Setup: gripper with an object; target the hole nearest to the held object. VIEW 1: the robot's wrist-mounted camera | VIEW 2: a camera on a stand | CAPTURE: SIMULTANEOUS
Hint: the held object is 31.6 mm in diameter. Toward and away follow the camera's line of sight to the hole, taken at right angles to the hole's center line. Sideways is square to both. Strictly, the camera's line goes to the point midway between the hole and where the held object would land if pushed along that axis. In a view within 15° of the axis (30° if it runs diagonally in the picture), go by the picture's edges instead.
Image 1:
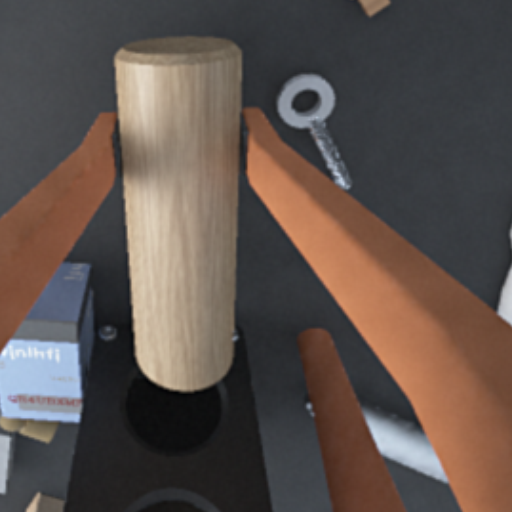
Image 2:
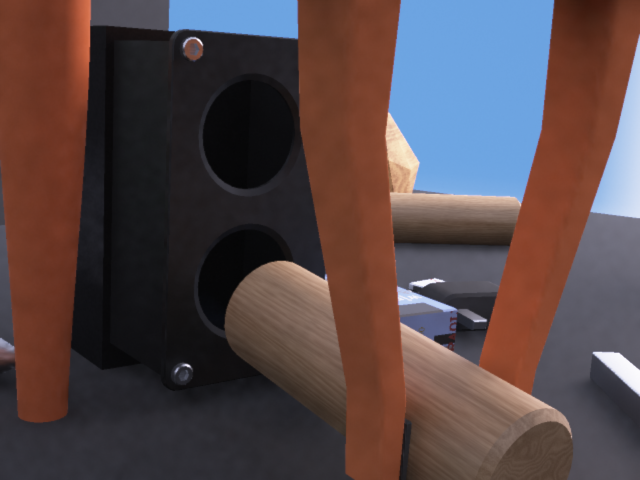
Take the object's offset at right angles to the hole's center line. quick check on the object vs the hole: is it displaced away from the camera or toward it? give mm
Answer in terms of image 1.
away from the camera, 3.7 mm
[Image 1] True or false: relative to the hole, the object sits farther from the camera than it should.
True
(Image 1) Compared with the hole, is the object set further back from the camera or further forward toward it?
Further back
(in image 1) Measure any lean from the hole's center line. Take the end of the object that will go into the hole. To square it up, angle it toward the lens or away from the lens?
Away from the lens
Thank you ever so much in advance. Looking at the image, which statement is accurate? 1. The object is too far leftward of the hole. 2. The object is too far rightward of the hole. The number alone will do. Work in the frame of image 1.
2
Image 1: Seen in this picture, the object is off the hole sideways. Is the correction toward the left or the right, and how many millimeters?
Toward the left, 4.1 mm
